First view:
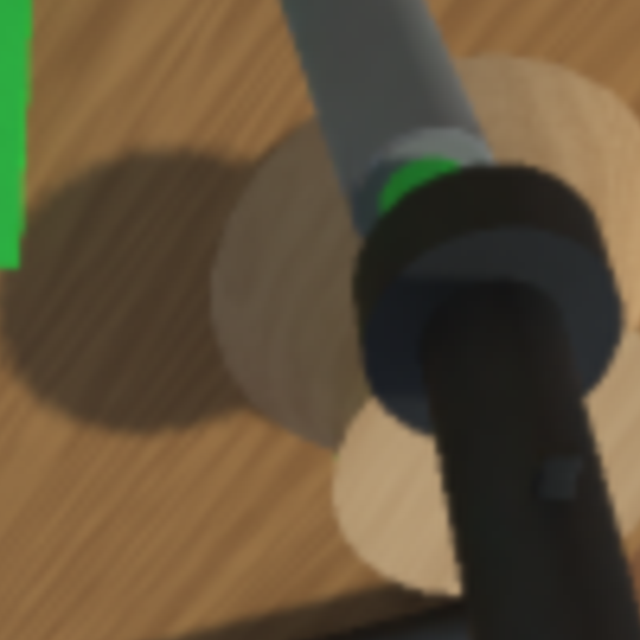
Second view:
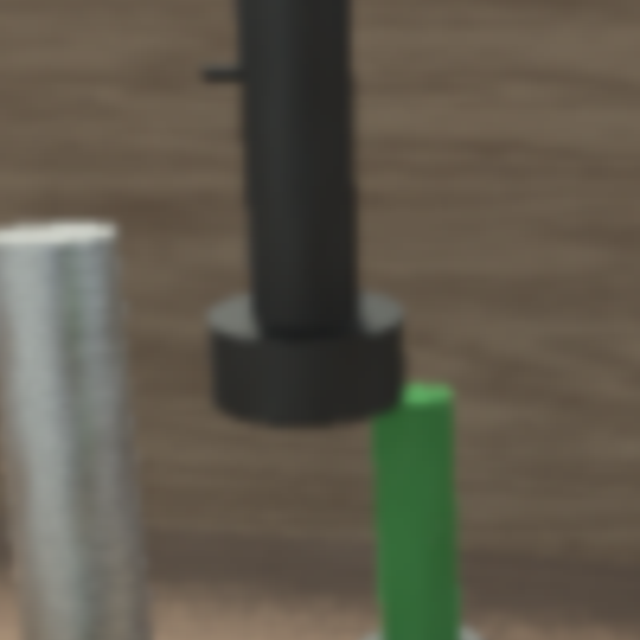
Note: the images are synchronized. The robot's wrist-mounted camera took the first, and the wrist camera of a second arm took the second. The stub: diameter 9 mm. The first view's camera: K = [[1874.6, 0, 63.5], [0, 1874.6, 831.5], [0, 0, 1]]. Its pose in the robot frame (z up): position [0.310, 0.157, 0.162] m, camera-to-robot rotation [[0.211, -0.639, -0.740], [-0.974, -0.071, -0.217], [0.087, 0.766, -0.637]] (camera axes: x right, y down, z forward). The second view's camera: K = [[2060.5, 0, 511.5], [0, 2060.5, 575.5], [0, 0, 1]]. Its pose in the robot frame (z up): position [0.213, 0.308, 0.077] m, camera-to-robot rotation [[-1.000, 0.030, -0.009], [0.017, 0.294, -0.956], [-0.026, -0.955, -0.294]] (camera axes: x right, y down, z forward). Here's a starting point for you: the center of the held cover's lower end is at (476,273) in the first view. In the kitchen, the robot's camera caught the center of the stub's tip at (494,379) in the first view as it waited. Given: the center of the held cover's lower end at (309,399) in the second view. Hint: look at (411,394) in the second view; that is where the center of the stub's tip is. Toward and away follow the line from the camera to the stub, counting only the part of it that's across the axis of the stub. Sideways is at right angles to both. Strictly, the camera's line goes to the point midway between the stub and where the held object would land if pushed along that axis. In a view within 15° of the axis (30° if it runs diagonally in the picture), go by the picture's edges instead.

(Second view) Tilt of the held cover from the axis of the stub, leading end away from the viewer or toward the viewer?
Away
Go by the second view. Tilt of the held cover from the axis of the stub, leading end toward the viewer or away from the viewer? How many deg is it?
6° away
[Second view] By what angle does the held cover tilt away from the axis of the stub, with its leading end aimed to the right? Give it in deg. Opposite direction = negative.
-1
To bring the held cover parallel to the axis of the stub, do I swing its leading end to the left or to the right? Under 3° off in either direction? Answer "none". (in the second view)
none
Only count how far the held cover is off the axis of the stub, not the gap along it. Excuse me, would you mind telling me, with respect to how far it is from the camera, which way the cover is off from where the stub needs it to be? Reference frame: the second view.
Too near the camera
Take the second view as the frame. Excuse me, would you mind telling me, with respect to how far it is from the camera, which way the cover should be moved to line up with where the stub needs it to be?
Farther from the camera
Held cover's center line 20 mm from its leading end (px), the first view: (510,426)
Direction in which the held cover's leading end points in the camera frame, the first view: [0.01, -0.77, 0.64]
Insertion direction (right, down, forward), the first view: [-0.09, -0.77, 0.64]
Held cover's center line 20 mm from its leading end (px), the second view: (301,211)
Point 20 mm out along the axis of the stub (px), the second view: (403,209)
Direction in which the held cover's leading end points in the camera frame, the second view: [0.00, 0.92, 0.39]
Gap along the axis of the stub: 1 mm
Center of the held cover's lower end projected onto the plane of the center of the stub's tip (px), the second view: (309,409)
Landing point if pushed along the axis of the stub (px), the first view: (473,265)
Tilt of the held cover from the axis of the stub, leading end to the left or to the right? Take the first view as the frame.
Right
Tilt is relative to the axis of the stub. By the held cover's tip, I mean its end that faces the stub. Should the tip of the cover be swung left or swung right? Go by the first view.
It should be swung left.
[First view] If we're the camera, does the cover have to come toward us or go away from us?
away from us
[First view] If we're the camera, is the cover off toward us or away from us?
toward us
